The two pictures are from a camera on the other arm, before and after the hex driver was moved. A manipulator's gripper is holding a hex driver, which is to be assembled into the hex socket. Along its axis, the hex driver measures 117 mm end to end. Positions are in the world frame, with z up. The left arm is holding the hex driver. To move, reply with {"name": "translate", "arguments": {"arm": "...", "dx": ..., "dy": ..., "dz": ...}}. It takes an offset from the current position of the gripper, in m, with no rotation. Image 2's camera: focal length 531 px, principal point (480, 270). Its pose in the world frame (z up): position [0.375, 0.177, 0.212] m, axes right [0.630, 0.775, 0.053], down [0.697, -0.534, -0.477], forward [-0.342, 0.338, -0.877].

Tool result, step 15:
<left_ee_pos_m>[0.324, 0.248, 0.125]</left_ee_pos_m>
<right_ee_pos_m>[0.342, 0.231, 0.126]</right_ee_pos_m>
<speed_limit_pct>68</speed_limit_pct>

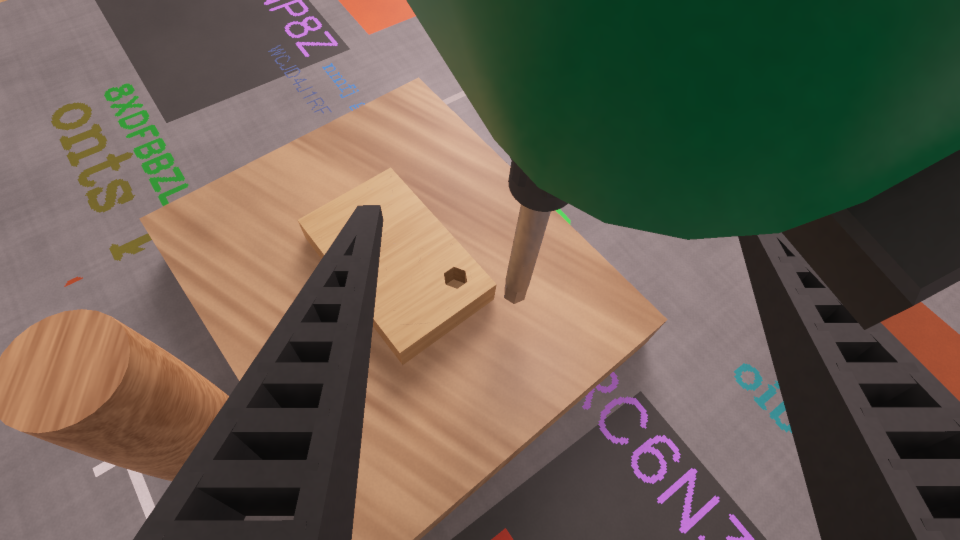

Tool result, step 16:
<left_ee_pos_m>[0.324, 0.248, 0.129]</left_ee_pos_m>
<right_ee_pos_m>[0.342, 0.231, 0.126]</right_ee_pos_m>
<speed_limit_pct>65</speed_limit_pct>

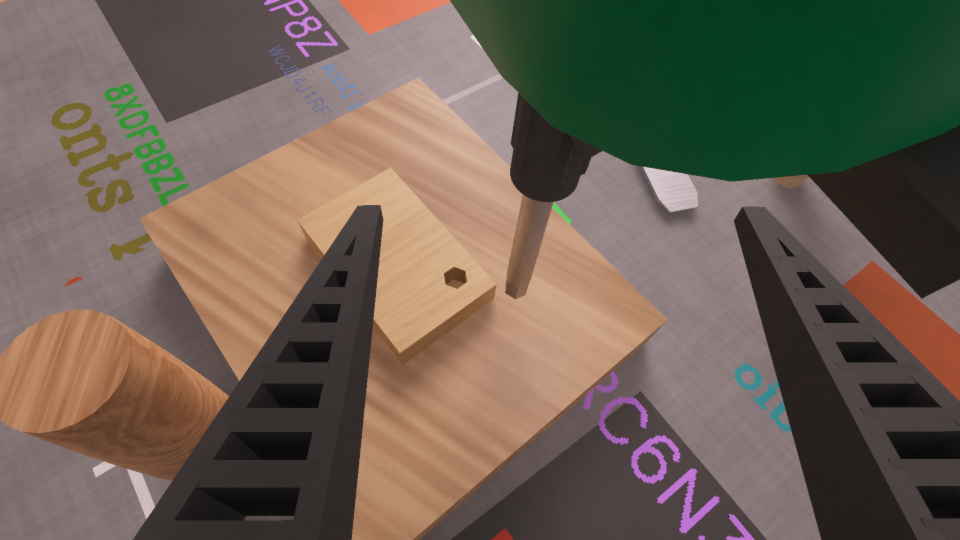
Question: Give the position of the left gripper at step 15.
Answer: [0.324, 0.248, 0.125]

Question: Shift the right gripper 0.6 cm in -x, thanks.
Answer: {"name": "translate", "arguments": {"arm": "right", "dx": -0.006, "dy": 0.000, "dz": 0.000}}
